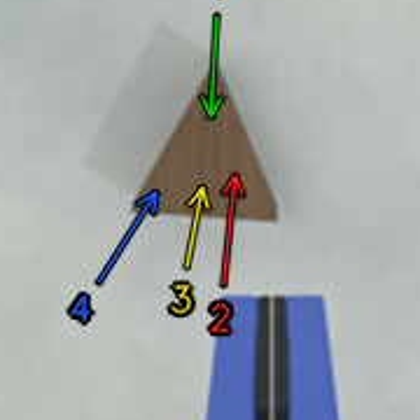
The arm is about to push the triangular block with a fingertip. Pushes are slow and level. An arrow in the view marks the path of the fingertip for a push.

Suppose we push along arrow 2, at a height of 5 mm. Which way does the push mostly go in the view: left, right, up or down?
up

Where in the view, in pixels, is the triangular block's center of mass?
[208, 162]

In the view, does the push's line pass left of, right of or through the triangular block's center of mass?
Right of it

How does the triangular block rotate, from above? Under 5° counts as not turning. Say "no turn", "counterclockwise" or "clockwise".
counterclockwise
